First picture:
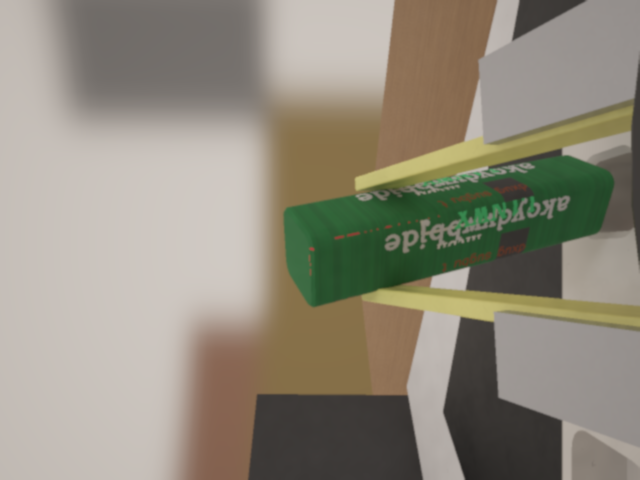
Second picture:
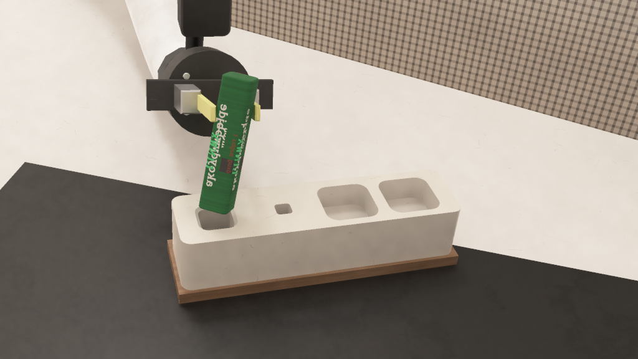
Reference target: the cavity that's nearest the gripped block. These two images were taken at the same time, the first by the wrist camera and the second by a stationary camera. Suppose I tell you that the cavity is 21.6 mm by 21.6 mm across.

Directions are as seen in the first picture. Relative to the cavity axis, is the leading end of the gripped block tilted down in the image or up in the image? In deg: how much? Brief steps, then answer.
Leading end at [580, 194]
50 mm back along its center line: [431, 227]
If it were straight, that would be at [407, 191]
The difference has a component of 33.2 px down in the image
At about 3.69 px/mm, that's 33.2 / 3.69 = 9.0 mm
Its back end leans asin(9.0 / 50) = 10° that way, so its leading end points up in the image
So: Up, 10 degrees
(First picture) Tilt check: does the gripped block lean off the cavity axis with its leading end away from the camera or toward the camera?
Away
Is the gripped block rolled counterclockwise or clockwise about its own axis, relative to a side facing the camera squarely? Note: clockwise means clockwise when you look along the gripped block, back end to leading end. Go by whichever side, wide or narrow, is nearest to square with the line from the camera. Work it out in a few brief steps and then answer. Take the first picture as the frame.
Across its leading end, its midline runs from [572, 222] to [588, 164]
Square to the camera, that would run from [587, 224] to [572, 163]
So it's rolled about 33° clockwise
So: Clockwise
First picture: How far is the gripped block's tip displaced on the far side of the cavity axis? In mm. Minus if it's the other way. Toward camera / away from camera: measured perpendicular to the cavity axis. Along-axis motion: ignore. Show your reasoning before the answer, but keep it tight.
The first picture: leading end at [580, 194], cavity at [606, 194]
The second picture: leading end at [216, 207], cavity at [216, 216]
Let g be the gap along the axis, d the offset away from the first picture's camera, and s the offset downward in the first picture
s ≈ 0.0 mm
In the first picture it looks 6.5 mm out along the axis: 0.85 g + 0.53 d = 6.5
In the second picture it looks 5.7 mm out along the axis: 0.78 g - 0.63 d + 0.04 s = 5.7
Solving: g = 7.5 mm, d = 0.2 mm
So: 0.2
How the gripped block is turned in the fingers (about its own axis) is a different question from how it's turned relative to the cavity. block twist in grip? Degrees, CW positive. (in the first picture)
+29°
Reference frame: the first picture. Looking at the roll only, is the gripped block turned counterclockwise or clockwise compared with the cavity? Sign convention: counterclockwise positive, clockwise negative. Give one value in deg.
-31
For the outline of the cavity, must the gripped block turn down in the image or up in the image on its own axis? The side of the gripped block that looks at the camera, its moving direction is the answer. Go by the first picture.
Up
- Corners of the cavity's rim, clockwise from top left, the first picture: [584, 164], [631, 148], [632, 229], [584, 233]
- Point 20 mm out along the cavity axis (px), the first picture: [537, 193]
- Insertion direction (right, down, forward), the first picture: [1.00, 0.01, 0.02]
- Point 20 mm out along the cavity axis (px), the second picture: [216, 191]
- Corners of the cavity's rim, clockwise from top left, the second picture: [196, 208], [229, 204], [236, 225], [202, 229]
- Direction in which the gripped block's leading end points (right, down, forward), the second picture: [-0.21, 0.94, 0.27]
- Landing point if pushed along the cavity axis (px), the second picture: [216, 216]
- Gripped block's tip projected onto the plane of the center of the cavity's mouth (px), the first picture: [606, 194]
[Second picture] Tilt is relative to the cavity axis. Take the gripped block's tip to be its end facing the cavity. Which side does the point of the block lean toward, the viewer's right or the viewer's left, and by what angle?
The viewer's left, 9°
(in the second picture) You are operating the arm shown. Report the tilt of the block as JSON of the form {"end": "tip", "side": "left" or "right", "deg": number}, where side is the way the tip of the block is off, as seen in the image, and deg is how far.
{"end": "tip", "side": "left", "deg": 9}
